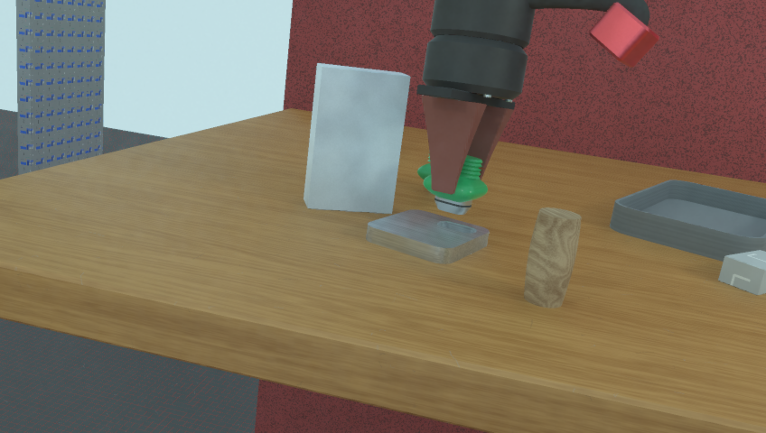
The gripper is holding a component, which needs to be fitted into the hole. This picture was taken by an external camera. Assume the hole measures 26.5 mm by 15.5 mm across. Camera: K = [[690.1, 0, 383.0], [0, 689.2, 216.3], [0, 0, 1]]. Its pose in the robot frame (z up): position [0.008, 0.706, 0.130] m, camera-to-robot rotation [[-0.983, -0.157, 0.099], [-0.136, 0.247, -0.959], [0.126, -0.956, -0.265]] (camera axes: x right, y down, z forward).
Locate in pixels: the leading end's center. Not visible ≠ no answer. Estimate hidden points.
x=451, y=210
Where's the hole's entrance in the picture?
x=456, y=226
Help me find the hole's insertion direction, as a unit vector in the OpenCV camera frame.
[-0.13, 0.96, 0.26]
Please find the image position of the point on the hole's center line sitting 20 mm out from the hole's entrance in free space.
x=461, y=197
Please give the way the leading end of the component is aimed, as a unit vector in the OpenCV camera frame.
[-0.13, 0.96, 0.24]
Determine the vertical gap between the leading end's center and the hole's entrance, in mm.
5.5
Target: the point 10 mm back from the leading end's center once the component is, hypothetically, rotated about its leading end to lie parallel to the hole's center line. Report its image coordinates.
x=453, y=196
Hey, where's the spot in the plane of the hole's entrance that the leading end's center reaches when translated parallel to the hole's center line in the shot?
x=450, y=218
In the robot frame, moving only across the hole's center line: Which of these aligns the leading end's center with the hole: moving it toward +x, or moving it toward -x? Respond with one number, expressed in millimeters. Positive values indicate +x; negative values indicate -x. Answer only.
-4.9
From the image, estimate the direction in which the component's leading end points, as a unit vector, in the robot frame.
[0.00, 0.02, -1.00]
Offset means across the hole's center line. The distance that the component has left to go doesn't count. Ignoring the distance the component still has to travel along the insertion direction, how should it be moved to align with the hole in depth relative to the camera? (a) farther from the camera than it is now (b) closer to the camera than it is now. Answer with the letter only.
b
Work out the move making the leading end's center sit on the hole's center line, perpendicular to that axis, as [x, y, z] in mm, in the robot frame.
[-4.9, 18.7, 0.0]
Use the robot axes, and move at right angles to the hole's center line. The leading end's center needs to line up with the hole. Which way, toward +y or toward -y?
+y
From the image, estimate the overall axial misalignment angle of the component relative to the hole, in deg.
1
